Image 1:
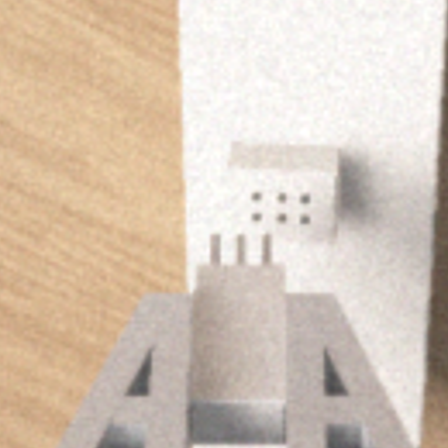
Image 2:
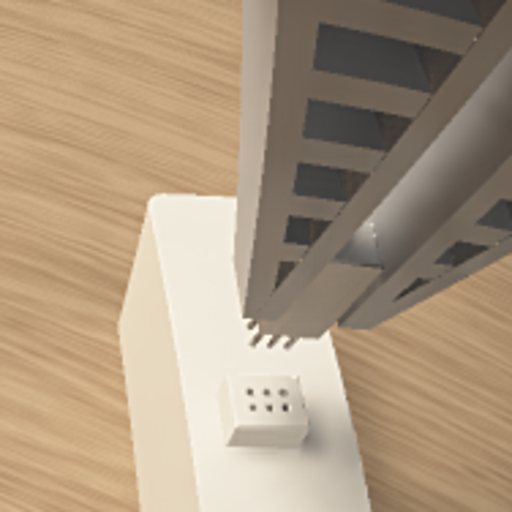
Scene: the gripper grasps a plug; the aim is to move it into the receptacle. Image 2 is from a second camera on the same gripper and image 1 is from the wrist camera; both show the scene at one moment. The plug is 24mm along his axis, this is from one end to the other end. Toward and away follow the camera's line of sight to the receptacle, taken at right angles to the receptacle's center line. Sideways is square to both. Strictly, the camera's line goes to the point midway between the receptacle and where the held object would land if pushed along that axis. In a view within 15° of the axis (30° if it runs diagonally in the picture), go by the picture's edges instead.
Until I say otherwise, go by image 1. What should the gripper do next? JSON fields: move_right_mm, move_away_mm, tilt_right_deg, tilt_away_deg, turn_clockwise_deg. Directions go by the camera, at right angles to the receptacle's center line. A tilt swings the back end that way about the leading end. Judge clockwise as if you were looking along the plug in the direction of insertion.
{"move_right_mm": 3.5, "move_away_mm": 2.2, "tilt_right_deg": -5, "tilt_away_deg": -8, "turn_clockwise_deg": 0}
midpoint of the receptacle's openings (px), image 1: (281, 208)
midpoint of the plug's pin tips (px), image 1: (241, 246)
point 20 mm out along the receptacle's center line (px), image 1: (266, 317)
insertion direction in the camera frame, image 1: [0.08, -0.58, 0.81]
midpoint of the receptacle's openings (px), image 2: (268, 399)
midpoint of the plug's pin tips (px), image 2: (268, 337)
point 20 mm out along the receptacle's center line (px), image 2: (313, 317)
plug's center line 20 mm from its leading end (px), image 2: (331, 260)
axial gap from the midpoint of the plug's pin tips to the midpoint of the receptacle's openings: 11.7 mm
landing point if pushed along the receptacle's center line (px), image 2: (245, 383)
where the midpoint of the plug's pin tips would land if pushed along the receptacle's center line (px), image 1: (251, 186)
